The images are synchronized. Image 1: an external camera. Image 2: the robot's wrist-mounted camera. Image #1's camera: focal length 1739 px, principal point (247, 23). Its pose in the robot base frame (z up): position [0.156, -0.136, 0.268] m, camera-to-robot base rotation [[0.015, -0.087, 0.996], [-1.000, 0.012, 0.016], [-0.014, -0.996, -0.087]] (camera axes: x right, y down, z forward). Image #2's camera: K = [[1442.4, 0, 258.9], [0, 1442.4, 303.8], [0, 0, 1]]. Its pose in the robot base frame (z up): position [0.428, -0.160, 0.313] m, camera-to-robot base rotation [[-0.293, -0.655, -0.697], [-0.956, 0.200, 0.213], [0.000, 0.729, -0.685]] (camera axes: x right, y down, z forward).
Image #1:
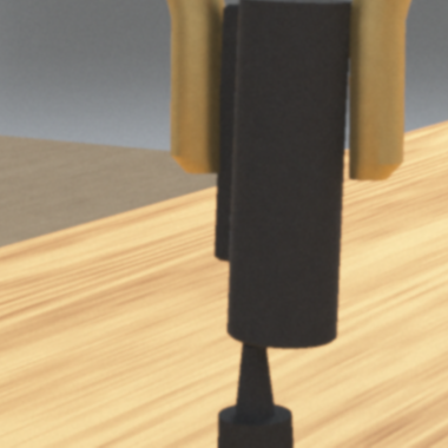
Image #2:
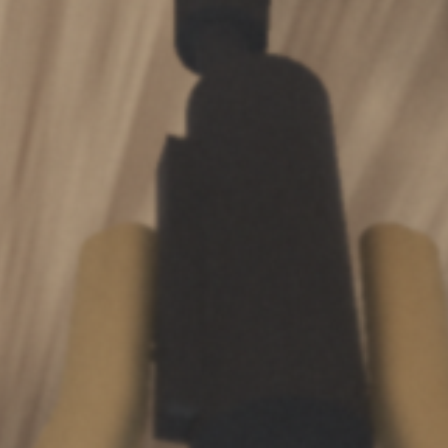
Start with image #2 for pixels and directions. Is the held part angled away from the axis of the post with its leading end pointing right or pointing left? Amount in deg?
Left, 2 degrees

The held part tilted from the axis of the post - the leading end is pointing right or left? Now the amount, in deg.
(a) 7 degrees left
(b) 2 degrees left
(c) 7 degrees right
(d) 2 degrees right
b

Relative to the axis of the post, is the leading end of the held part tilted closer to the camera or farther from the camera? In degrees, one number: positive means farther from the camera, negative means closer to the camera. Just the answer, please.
2

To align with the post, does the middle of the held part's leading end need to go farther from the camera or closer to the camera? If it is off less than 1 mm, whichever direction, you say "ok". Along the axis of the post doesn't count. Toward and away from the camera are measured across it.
ok

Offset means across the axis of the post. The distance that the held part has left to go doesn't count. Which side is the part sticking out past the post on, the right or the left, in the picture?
right

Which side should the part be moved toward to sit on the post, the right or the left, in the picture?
left
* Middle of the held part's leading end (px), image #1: (281, 335)
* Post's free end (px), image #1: (254, 344)
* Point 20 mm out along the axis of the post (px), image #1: (251, 173)
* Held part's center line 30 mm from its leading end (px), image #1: (292, 76)
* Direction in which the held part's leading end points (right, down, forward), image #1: [-0.04, 1.00, 0.07]
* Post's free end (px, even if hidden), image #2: (219, 101)
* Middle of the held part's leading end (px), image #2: (258, 111)
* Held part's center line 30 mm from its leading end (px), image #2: (275, 363)
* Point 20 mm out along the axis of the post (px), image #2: (214, 262)
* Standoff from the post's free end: 1 mm
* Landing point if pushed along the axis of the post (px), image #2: (258, 102)
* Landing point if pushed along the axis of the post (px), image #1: (281, 346)
